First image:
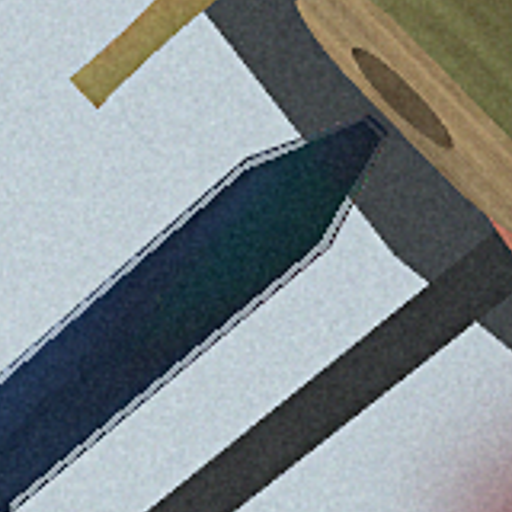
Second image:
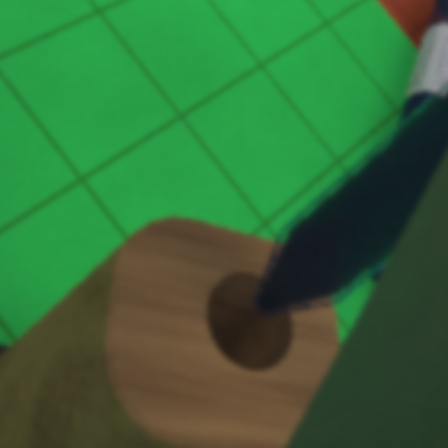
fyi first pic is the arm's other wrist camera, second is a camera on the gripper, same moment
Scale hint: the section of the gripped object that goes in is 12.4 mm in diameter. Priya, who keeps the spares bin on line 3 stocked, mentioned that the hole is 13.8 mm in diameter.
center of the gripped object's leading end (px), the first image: (377, 125)
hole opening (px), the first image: (401, 98)
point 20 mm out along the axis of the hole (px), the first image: (240, 236)
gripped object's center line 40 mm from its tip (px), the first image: (71, 386)
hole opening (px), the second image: (250, 320)
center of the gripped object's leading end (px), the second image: (262, 305)
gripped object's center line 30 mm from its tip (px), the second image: (406, 182)
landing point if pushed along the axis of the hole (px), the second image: (247, 318)
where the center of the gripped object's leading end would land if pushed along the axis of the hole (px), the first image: (404, 101)
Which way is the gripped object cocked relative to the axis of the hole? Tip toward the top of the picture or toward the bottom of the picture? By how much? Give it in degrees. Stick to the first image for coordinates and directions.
0°
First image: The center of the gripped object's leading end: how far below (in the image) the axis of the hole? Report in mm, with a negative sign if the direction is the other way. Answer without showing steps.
0
